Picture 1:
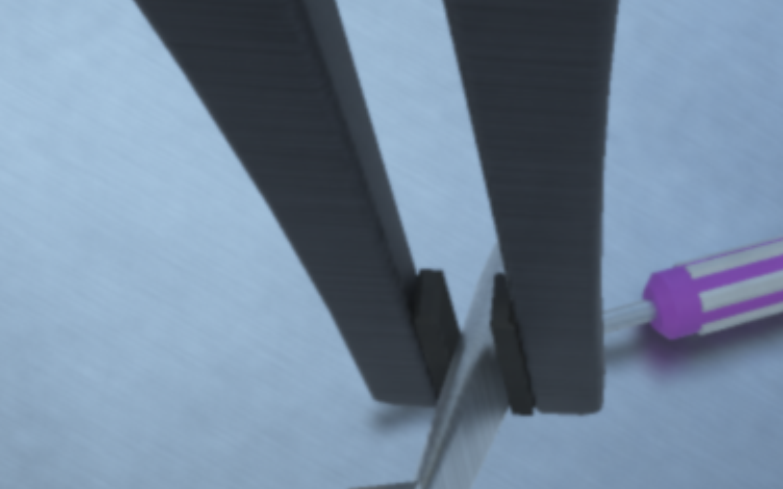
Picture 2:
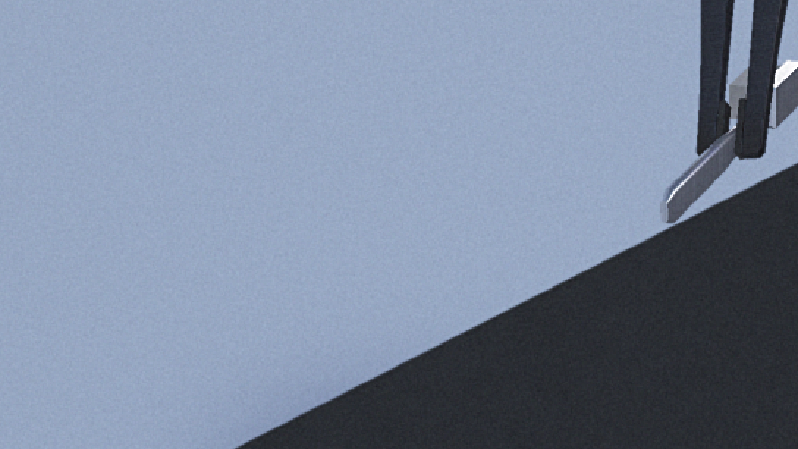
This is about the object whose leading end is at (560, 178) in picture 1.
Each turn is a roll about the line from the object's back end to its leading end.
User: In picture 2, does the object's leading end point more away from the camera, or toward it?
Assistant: Toward
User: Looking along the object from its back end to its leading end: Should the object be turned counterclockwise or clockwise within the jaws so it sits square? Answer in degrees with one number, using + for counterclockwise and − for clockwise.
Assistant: -10
